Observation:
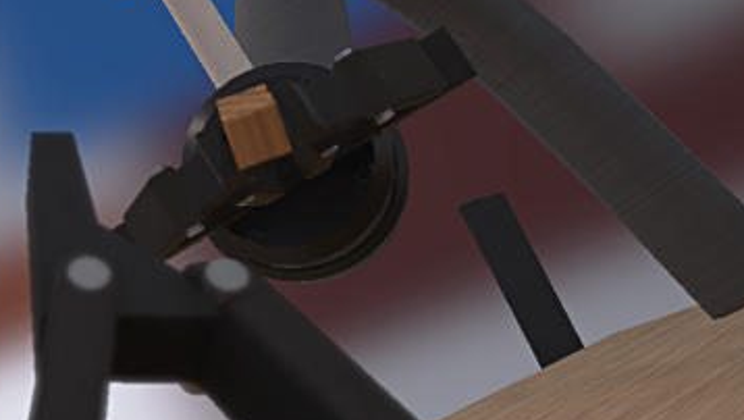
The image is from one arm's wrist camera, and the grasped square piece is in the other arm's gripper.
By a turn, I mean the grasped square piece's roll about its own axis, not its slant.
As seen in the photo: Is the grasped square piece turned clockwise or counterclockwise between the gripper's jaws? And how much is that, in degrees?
Clockwise, 13°
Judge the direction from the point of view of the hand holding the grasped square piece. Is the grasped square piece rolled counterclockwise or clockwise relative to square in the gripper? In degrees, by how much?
Counterclockwise, 13°
